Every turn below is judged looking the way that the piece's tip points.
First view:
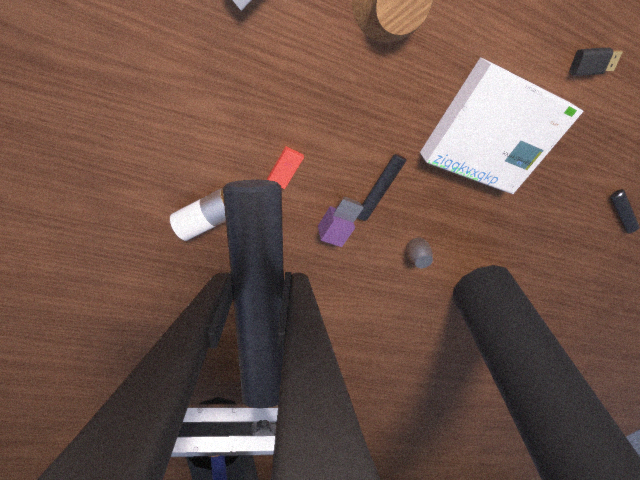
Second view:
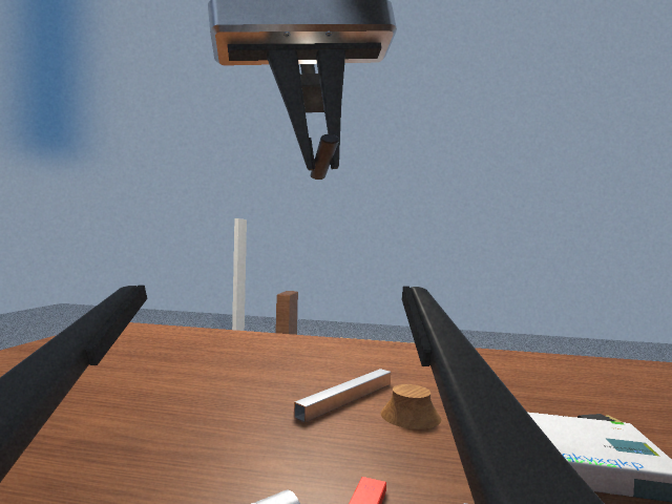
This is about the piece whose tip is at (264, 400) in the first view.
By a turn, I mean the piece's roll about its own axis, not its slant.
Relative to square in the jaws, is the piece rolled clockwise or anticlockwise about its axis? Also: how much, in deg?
anticlockwise, 7°
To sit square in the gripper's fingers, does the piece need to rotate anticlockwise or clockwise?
clockwise
